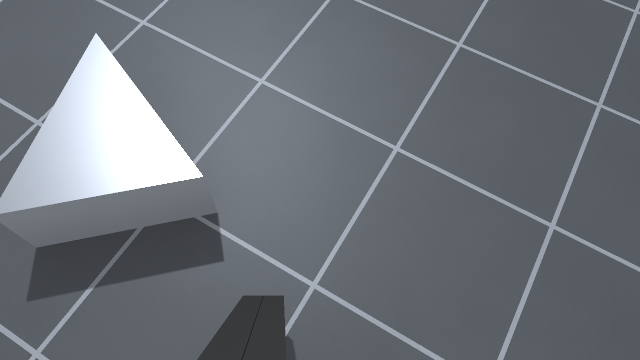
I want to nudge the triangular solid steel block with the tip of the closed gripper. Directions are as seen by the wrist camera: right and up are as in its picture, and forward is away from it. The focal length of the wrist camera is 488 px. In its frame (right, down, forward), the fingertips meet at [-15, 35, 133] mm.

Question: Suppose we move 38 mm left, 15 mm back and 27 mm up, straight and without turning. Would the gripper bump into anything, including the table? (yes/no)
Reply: no
